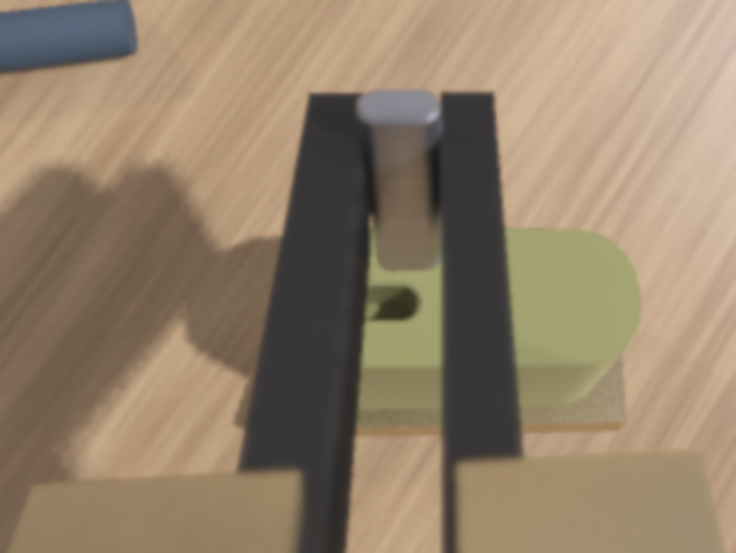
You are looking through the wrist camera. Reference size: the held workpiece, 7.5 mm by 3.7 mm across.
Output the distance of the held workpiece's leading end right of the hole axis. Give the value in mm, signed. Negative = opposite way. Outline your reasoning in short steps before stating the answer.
Tip at (409, 257), hole at (385, 301)
Gap along the axis ≈ 17.8 mm
Pushed straight in, it lands at (400, 304)
Its miss has a component of 15.5 px right
Scale that way ≈ 7.69 px/mm
Offset = 15.5 / 7.69 = 2.0 mm
=> 2.0

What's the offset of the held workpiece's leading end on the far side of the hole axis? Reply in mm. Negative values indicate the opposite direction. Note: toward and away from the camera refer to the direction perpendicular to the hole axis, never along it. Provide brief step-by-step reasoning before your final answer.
Tip at (409, 257), hole at (385, 301)
Gap along the axis ≈ 17.8 mm
Pushed straight in, it lands at (400, 304)
Its miss has a component of 0.8 px closer to the camera
Scale that way ≈ 7.47 px/mm
Offset = 0.8 / 7.47 = 0.1 mm
=> -0.1

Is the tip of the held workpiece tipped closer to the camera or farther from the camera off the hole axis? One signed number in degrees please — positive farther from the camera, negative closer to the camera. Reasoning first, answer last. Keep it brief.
Tip at (409, 257)
30 mm back along its center line: (400, 132)
If it were straight, that would be at (429, 146)
The difference has a component of 10.9 px farther from the camera
At about 9.57 px/mm, that's 10.9 / 9.57 = 1.1 mm
Its rear end leans asin(1.1 / 30) = 2° that way, so its tip points closer to the camera
=> -2

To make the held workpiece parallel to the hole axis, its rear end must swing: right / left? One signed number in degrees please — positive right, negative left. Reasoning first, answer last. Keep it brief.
Tip at (409, 257)
30 mm back along its center line: (400, 132)
If it were straight, that would be at (429, 146)
The difference has a component of 30.8 px left
At about 10.73 px/mm, that's 30.8 / 10.73 = 2.9 mm
Its rear end leans asin(2.9 / 30) = 6° that way, so its tip points right
=> 6

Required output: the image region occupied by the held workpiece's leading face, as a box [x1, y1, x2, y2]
[377, 242, 441, 272]

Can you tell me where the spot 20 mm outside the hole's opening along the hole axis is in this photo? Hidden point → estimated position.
(393, 247)

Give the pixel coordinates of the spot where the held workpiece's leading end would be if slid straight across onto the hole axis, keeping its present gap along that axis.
(392, 254)
